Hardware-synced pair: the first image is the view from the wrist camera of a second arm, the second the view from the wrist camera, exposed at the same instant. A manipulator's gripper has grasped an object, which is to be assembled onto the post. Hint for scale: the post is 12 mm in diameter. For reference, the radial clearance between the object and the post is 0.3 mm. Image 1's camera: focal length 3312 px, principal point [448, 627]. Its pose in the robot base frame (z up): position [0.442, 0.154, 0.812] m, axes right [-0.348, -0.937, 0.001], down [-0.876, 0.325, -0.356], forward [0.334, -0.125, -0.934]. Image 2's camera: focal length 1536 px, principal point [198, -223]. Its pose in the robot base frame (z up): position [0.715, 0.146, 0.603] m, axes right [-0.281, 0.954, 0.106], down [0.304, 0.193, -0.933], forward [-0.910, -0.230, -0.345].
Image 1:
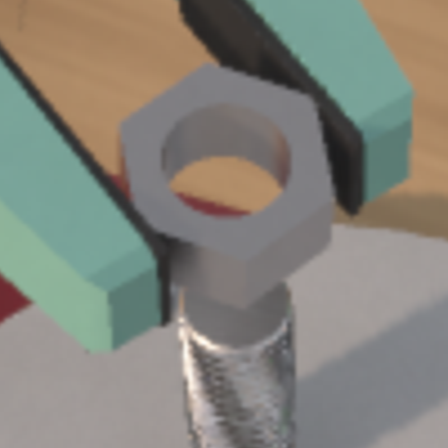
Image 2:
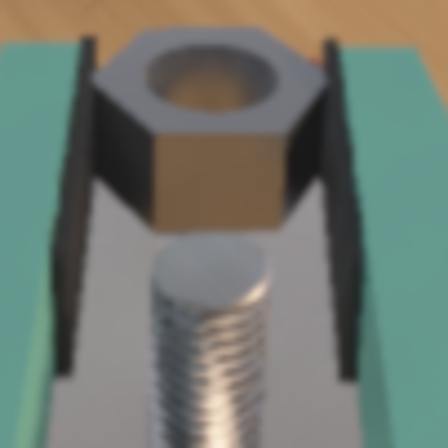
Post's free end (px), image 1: [235, 302]
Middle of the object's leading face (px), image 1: [224, 211]
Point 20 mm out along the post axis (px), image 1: [229, 194]
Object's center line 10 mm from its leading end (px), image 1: [226, 161]
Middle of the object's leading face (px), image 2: [207, 173]
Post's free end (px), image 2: [212, 265]
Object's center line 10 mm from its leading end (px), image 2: [211, 78]
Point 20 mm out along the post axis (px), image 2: [219, 95]
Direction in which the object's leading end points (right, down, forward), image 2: [-0.03, 0.95, 0.31]
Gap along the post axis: 13.0 mm
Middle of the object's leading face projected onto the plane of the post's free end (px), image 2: [203, 283]
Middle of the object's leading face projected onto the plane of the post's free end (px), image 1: [228, 281]
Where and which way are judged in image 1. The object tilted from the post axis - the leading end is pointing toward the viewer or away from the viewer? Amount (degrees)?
Away, 4°
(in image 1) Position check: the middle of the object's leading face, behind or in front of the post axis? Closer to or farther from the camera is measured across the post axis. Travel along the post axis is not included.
Behind
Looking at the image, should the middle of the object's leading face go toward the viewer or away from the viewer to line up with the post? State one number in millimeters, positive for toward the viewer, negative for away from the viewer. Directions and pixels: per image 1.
2.6
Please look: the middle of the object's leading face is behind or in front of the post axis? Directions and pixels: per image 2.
In front
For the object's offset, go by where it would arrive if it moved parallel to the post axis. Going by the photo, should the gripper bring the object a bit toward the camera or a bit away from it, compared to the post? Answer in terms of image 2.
A bit away from the camera, 2.5 mm.
